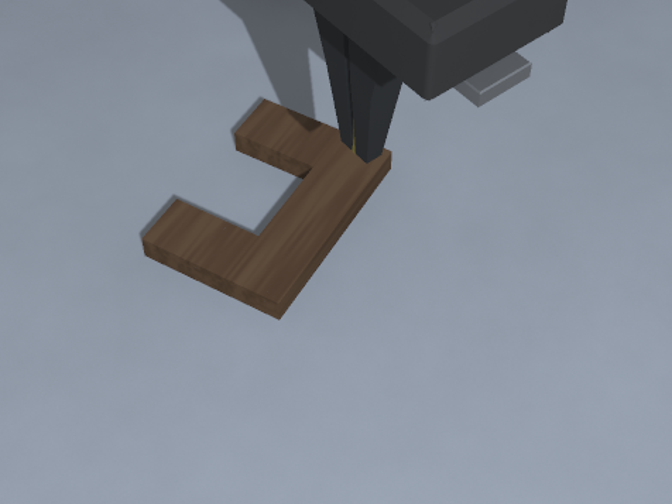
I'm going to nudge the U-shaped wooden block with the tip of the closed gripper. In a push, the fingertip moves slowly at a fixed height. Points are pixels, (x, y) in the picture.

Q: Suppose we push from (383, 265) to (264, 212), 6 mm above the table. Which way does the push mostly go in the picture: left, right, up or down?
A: left

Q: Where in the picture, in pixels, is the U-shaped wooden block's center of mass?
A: (281, 206)

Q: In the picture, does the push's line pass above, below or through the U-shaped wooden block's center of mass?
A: Below it

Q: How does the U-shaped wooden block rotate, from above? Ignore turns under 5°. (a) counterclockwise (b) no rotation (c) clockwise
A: c
